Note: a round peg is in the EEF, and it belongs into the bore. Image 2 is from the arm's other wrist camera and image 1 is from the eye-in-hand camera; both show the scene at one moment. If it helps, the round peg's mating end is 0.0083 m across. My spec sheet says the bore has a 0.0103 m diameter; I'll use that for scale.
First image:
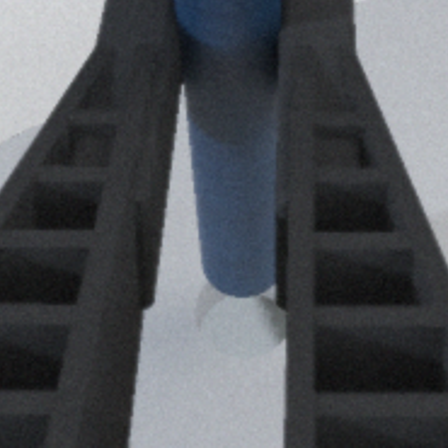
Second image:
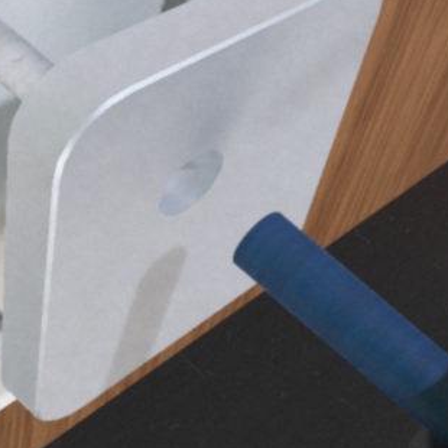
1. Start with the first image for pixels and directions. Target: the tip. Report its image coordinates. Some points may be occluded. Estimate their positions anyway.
[243, 259]
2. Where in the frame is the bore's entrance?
[244, 310]
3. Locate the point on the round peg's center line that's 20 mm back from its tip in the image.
[236, 151]
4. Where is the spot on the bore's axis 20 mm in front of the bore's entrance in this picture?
[239, 218]
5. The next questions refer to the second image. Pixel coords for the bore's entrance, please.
[191, 183]
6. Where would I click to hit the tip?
[257, 238]
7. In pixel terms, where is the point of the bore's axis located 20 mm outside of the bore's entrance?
[312, 289]
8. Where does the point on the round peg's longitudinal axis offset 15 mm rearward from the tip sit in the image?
[350, 317]
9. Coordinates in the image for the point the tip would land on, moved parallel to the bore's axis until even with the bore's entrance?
[194, 183]
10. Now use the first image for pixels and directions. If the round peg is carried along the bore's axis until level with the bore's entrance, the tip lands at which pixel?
[246, 305]
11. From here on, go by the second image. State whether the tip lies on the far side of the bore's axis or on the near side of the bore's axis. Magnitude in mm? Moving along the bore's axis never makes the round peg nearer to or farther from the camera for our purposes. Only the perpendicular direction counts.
0.6 mm to the far side
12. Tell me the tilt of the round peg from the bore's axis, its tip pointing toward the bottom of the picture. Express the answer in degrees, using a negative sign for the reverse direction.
+1
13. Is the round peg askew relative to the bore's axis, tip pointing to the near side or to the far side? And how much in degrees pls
1° to the near side
